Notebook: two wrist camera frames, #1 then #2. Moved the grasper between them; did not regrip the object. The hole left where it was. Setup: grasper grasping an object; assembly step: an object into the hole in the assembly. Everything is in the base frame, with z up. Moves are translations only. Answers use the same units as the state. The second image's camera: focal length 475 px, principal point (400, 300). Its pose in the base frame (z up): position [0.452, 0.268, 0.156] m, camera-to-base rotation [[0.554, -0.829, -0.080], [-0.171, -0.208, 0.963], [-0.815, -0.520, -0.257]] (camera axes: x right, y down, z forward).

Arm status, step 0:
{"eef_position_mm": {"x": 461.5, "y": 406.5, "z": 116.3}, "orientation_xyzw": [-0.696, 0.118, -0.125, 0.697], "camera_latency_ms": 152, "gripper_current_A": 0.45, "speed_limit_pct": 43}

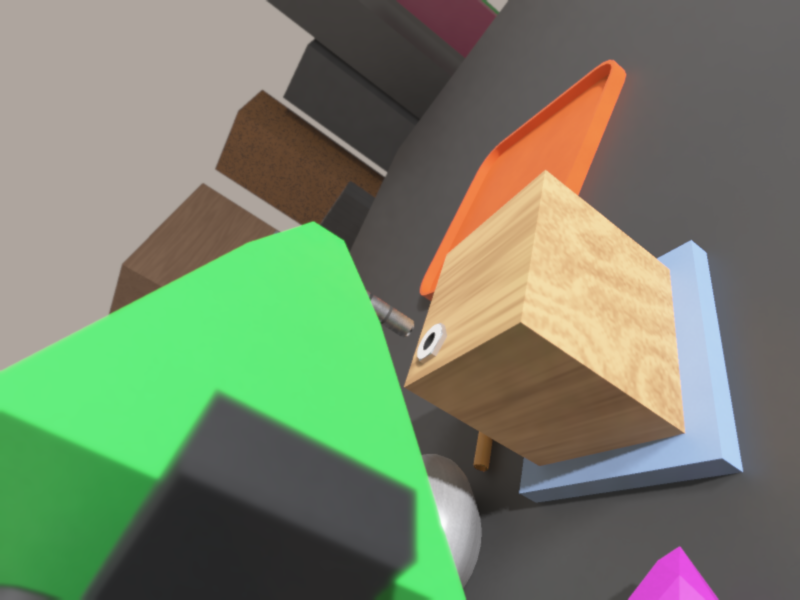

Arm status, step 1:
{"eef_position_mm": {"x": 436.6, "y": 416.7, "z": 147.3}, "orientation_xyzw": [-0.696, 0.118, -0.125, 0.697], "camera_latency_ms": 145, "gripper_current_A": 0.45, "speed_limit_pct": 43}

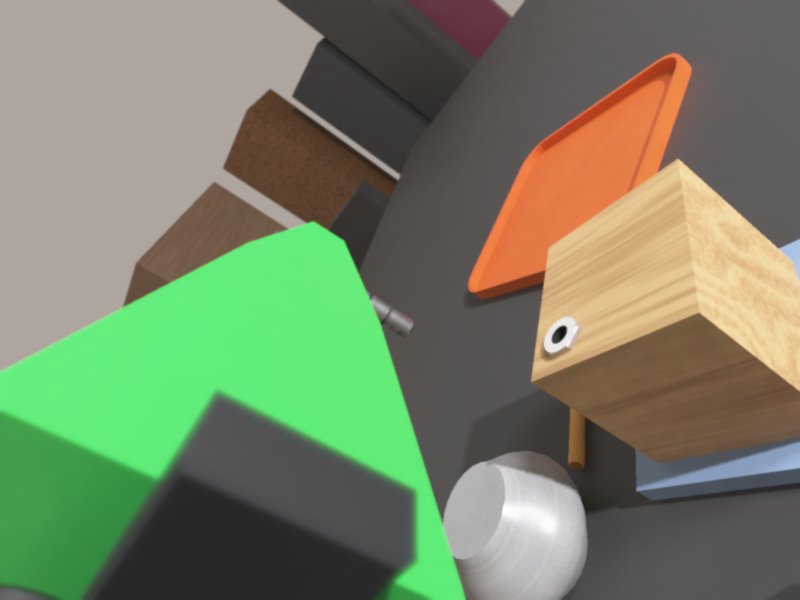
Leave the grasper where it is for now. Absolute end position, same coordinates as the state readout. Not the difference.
{"x": 436.6, "y": 416.7, "z": 147.3}
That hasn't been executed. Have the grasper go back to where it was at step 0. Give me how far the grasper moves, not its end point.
{"x": 24.9, "y": -10.2, "z": -31.0}
